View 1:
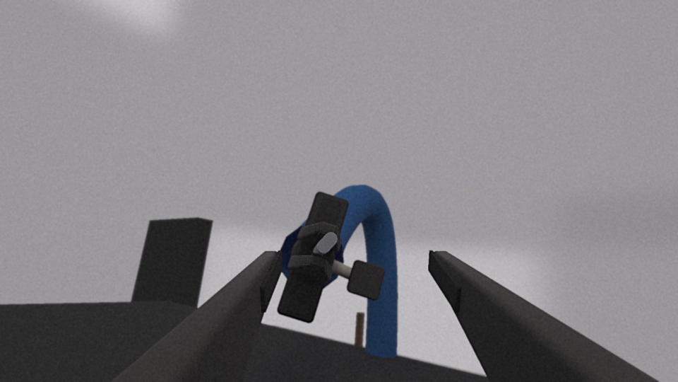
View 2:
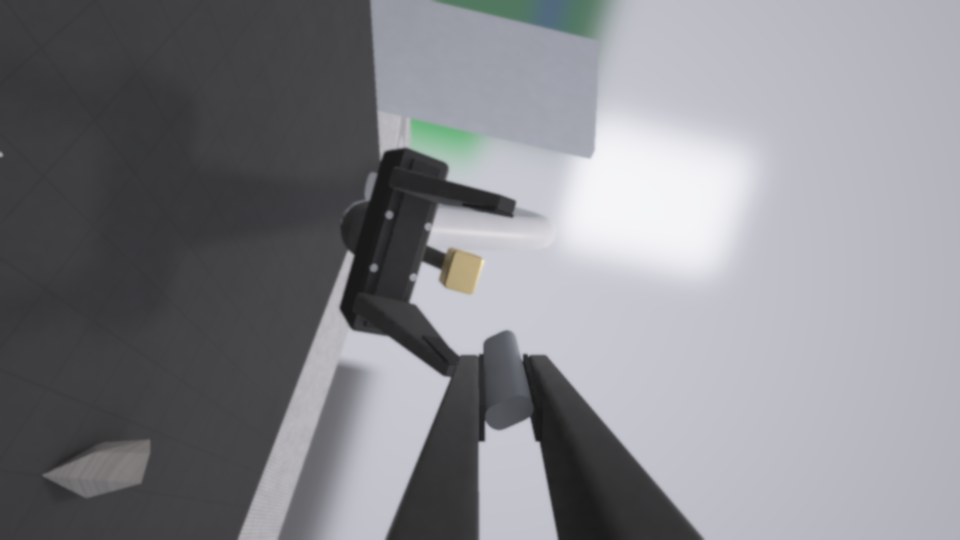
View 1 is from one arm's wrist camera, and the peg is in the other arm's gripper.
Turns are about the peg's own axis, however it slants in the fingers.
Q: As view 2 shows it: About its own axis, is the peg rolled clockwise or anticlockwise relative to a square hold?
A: anticlockwise

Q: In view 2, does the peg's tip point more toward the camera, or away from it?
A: away
